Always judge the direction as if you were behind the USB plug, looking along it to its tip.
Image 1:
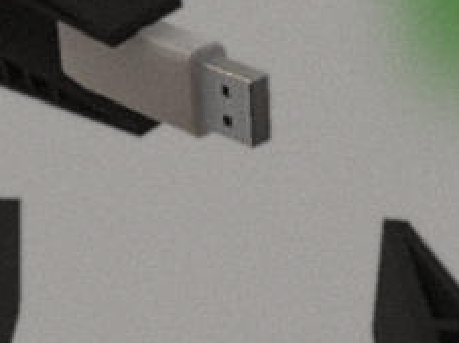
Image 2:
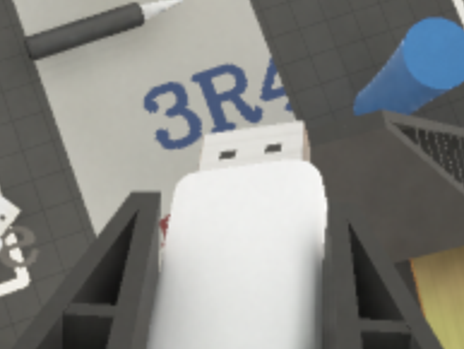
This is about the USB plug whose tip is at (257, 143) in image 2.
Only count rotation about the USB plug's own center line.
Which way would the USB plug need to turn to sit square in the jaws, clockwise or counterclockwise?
clockwise
